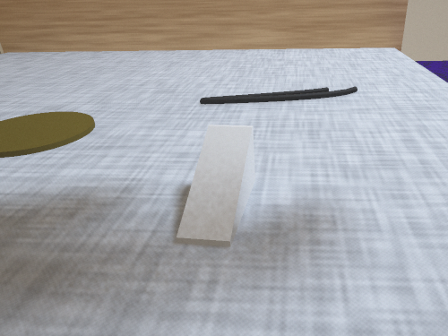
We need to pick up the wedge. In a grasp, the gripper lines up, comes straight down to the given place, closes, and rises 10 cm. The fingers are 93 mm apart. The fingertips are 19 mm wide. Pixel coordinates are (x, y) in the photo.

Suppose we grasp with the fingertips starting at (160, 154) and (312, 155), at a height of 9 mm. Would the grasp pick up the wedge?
No
